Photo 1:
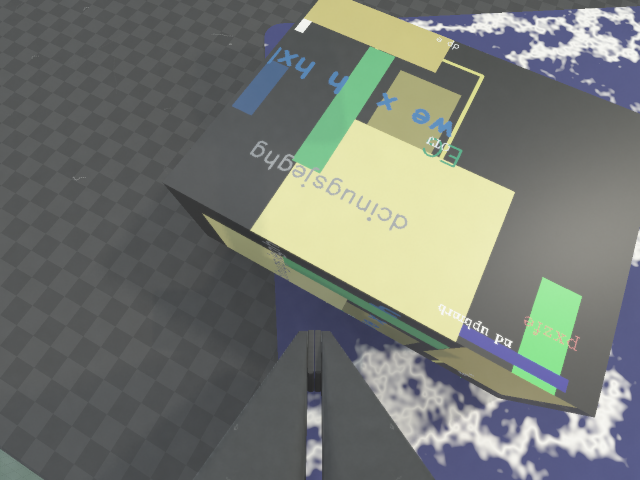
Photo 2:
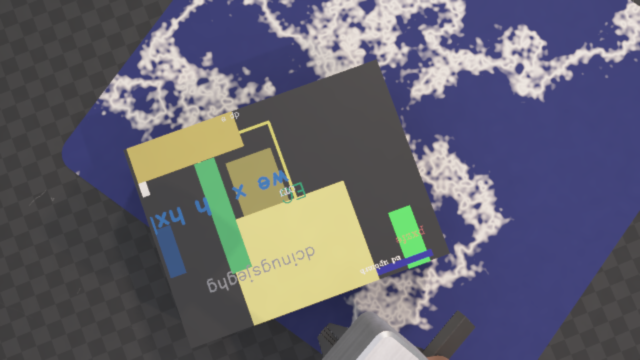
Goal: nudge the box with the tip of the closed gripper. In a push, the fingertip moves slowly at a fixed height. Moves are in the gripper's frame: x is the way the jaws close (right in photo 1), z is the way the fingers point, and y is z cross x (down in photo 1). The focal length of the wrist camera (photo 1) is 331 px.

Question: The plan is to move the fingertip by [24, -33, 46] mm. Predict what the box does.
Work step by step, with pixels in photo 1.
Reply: The push goes from [314, 339] to [374, 193].
In photo 1, it goes mostly up.
The center of mass is at [407, 186]. Projected to the push's height, it's at [412, 176].
The push's line passes left of the center of mass.
Pushing up, left of the center of mass, turns it clockwise.
Answer: It slides, and turns clockwise by about 5° (seen from above).
